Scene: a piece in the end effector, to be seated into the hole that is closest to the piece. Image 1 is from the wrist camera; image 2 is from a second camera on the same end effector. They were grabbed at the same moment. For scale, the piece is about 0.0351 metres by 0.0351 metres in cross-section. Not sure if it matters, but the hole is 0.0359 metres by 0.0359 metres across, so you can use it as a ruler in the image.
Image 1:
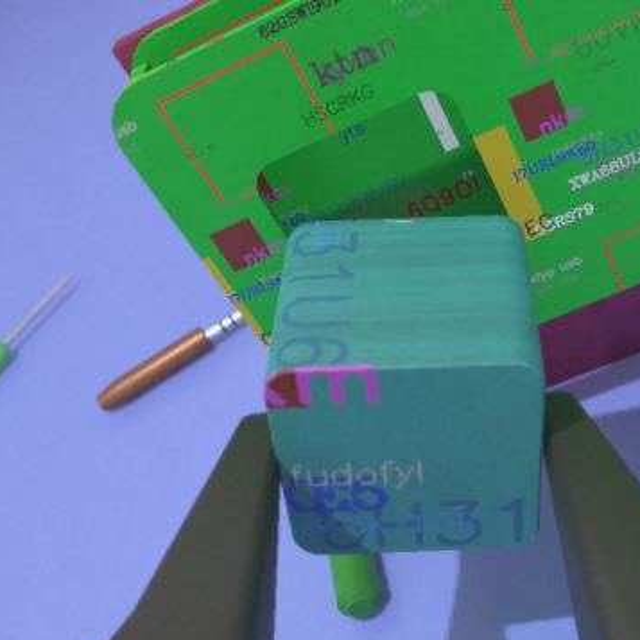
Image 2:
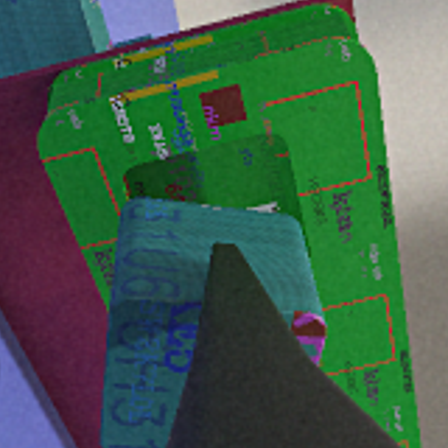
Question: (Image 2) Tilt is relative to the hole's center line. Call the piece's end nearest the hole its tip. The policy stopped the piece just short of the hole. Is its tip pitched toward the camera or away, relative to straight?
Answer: Its tip is pitched away from the camera.
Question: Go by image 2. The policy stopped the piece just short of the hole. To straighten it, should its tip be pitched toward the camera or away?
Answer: Its tip should be pitched toward the camera.
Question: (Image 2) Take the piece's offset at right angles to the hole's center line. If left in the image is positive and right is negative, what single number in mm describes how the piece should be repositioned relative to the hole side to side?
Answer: -4.9 mm
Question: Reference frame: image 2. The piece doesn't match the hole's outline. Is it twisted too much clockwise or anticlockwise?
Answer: clockwise
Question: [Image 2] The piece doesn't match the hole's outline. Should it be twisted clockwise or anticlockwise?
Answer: anticlockwise
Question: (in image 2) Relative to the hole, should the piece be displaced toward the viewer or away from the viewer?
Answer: Toward the viewer
